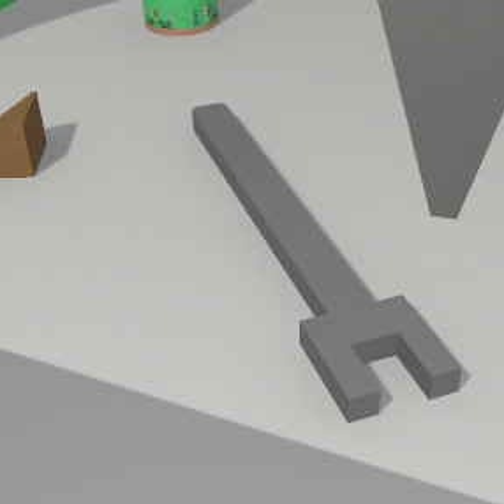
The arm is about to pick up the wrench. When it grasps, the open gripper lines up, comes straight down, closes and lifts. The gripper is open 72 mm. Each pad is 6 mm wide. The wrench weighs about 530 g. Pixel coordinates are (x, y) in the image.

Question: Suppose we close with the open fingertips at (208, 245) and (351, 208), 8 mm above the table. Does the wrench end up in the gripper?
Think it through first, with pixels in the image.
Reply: Way in: clear.
The fingers overlap it by 4 mm from their tips.
Width at the pads: 20 mm
Once gripped, the pads press on it head-on.
Weight: about 530 g
Center of mass: (293, 236), 8 mm horizontally from the middle of where it's gripped
The pads can hold that.
Answer: Yes
